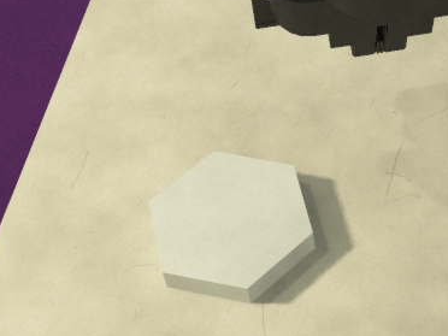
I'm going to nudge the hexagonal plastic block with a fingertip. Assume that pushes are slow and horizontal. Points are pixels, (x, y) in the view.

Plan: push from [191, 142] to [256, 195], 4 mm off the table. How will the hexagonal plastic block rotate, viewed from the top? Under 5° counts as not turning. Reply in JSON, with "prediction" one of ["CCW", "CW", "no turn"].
{"prediction": "CW"}
